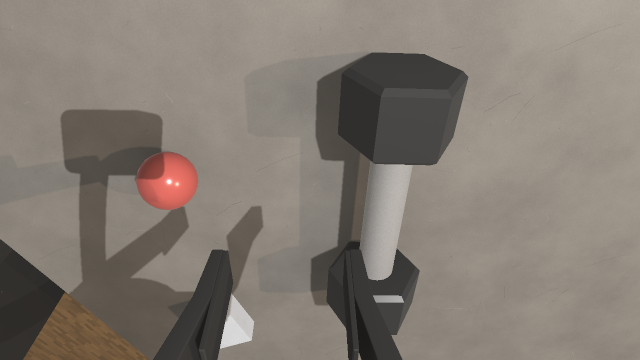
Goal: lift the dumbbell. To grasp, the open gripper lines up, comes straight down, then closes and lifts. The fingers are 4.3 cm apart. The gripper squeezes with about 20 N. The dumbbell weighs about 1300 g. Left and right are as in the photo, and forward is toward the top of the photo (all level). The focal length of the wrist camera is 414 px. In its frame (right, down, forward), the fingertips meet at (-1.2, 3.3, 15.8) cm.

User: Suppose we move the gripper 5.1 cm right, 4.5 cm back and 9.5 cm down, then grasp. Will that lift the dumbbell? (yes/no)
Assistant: yes

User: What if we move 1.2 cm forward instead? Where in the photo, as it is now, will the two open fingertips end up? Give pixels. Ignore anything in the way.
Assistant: (227, 243) and (344, 243)

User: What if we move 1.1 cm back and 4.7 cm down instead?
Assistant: (249, 210) and (337, 210)

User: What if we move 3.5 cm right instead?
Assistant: (323, 265) and (435, 265)
